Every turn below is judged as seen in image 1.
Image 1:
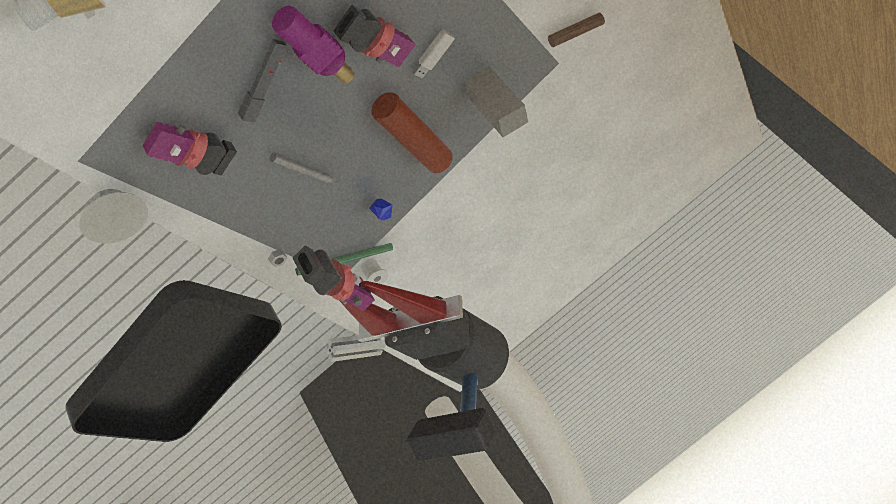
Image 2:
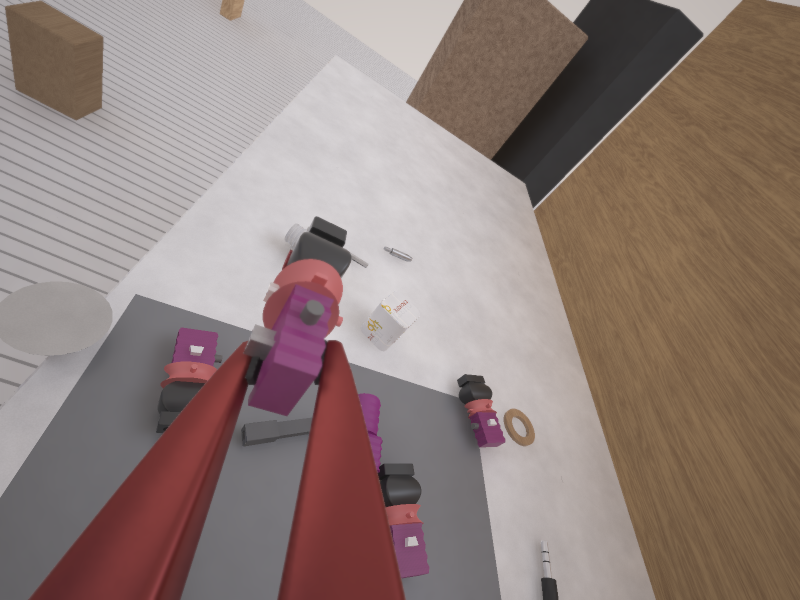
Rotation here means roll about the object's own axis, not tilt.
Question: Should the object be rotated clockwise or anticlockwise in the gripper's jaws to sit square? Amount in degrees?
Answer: Clockwise, 31 deg
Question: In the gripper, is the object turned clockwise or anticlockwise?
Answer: Anticlockwise
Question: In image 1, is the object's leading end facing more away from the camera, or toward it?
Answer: Toward
